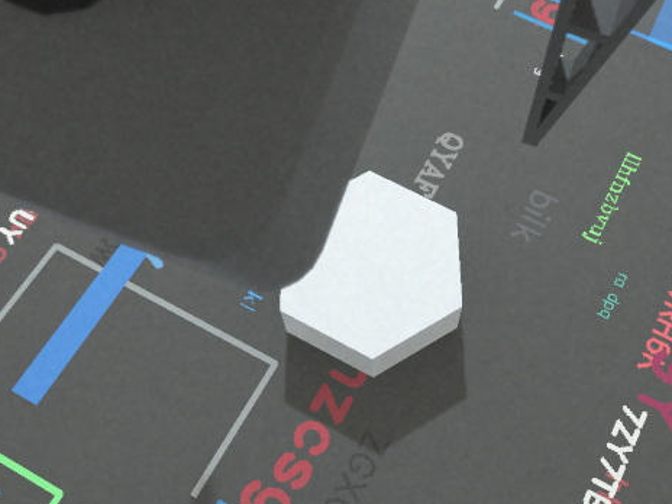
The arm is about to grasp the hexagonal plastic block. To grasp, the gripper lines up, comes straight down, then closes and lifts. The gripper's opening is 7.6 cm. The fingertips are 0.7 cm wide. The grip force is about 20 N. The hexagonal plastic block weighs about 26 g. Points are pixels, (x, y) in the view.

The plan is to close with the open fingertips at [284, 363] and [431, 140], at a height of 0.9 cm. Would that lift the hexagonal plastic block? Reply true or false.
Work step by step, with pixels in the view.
Way in: clear.
The fingers overlap it by 0.8 cm from their tips.
Width at the pads: 4.4 cm
Once gripped, the pads press on it head-on.
Weight: about 26 g
Center of mass: [371, 272], 0.6 cm horizontally from the middle of where it's gripped
The pads can hold that.
Answer: true
